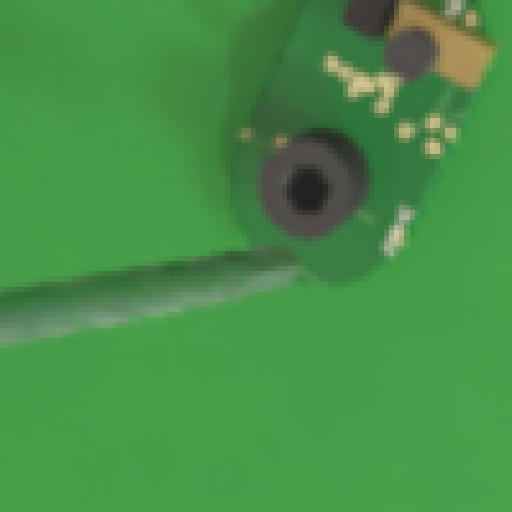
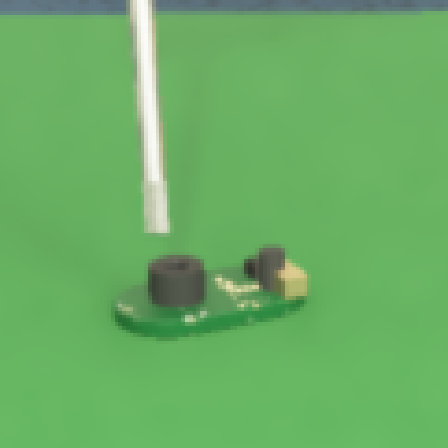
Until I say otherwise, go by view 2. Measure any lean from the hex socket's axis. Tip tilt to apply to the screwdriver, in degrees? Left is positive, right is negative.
+3°
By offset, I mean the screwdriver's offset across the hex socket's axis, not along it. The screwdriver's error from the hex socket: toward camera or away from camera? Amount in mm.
Toward camera, 5.0 mm.
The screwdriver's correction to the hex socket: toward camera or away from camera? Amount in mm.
Away from camera, 5.0 mm.
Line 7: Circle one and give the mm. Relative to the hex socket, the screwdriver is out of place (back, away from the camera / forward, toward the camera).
Forward, toward the camera, 5.0 mm
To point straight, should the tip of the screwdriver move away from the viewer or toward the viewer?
away
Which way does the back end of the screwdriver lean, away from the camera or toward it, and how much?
Away from the camera, 13 degrees.
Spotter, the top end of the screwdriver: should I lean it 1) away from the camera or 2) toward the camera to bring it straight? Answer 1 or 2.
2
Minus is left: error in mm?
-3.5 mm
